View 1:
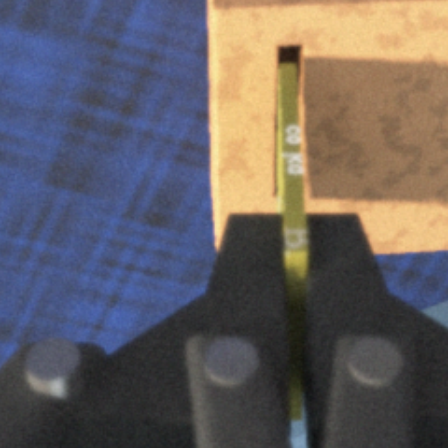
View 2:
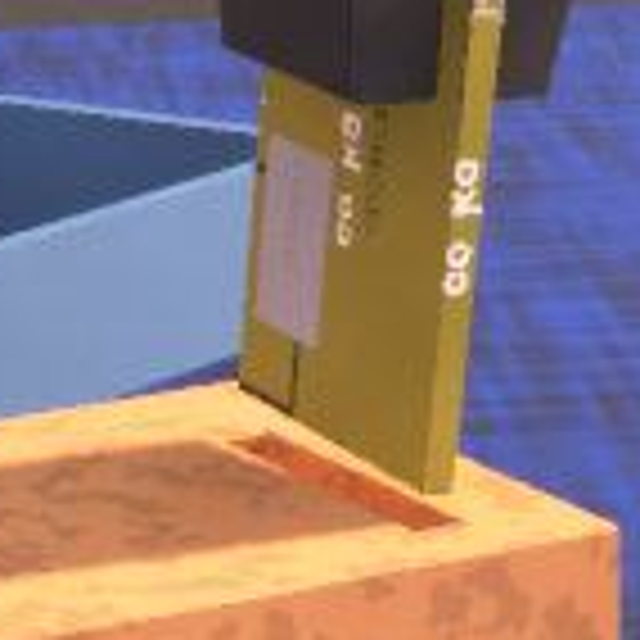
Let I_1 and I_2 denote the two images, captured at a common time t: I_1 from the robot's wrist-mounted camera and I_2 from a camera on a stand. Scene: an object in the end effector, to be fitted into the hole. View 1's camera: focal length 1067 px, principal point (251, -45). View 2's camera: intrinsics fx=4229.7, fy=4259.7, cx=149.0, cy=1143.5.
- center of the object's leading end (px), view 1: (285, 140)
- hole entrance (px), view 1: (289, 125)
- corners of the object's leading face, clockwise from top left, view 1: (278, 62), (295, 62), (292, 212), (276, 212)
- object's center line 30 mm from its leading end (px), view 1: (294, 326)
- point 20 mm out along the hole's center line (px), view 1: (309, 243)
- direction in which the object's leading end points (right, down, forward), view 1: [0.00, -0.48, 0.88]
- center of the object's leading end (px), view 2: (341, 440)
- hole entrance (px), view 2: (337, 478)
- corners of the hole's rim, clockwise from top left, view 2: (223, 437), (265, 430), (460, 521), (416, 530)
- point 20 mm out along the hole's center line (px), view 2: (333, 161)
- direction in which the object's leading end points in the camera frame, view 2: [-0.07, 0.90, 0.43]
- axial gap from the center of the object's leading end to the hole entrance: 2.2 mm
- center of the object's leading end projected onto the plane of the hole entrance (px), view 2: (341, 474)
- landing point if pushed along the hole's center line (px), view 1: (283, 129)
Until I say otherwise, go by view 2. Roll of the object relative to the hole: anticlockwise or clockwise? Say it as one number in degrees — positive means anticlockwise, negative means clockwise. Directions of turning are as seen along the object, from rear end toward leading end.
0
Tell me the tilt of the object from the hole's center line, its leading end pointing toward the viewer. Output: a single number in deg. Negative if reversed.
-1
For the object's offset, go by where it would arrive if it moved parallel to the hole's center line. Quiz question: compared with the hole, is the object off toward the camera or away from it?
Away from it
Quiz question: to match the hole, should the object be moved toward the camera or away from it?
Toward it
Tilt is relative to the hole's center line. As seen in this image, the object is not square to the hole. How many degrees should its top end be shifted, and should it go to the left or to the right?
6 degrees, to the left
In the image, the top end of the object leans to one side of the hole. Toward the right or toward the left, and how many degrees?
Toward the right, 6°
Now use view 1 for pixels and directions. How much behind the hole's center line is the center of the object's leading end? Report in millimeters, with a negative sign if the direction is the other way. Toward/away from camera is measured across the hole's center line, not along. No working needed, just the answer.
0.5
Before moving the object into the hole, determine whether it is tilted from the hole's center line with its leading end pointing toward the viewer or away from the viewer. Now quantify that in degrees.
away, 4°
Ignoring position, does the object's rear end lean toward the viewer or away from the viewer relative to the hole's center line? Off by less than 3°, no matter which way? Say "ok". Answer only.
toward
